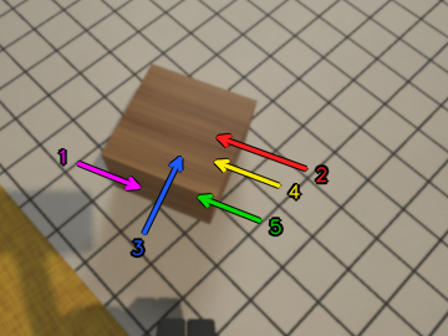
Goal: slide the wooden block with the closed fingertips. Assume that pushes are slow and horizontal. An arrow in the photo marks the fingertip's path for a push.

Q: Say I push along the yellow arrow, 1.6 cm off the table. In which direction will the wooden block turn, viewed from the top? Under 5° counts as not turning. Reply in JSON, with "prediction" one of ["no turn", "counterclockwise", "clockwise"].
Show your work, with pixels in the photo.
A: The push goes from (278, 185) to (216, 162).
In the photo, it goes mostly left.
The center of mass is at (181, 146).
The push's line passes through the center of mass.
Pushing left, through the center of mass, slides it with almost no turn.
Answer: {"prediction": "no turn"}
